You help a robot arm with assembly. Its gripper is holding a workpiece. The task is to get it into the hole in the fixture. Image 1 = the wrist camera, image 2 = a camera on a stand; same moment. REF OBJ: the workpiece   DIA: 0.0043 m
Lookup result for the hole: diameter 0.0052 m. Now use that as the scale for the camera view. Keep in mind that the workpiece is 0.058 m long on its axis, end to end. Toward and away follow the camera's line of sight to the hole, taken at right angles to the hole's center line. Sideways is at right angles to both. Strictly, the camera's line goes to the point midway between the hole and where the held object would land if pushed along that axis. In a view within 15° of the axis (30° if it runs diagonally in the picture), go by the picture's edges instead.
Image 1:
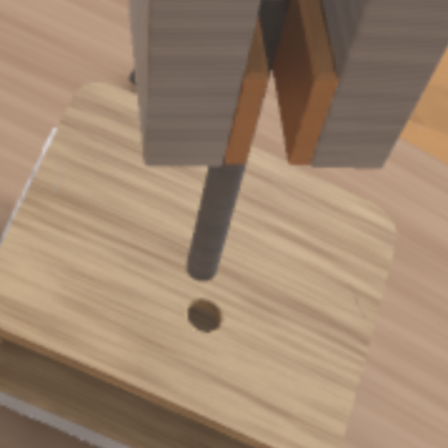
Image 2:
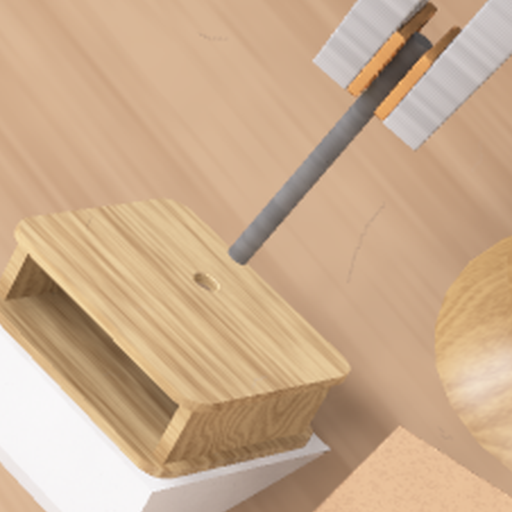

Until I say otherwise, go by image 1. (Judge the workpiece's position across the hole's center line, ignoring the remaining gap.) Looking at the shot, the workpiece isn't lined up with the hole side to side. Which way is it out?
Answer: Left

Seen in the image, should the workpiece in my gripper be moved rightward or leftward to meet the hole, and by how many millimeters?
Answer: Rightward, 4.0 mm

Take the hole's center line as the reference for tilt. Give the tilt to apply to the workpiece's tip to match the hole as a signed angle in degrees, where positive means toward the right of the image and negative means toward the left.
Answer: -8°

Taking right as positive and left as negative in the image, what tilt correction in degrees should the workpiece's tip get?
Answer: -8°

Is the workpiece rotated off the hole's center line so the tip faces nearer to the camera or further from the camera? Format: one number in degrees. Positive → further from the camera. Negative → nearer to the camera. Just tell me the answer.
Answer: 7

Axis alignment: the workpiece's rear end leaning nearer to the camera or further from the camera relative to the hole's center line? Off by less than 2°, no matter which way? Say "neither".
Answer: Nearer
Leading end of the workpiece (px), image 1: (201, 267)
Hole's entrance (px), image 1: (204, 315)
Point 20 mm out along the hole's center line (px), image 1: (251, 245)
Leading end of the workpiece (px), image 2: (237, 256)
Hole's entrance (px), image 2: (206, 281)
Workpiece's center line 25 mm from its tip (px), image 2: (315, 166)
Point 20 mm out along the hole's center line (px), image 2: (250, 199)
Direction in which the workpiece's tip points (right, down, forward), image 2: [-0.53, 0.66, 0.54]
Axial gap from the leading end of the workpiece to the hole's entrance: 9.4 mm
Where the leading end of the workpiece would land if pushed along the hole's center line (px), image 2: (216, 294)
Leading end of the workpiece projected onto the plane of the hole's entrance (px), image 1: (181, 300)

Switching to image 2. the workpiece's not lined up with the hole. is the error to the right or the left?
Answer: to the right

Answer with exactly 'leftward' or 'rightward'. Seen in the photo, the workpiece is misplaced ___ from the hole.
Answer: rightward
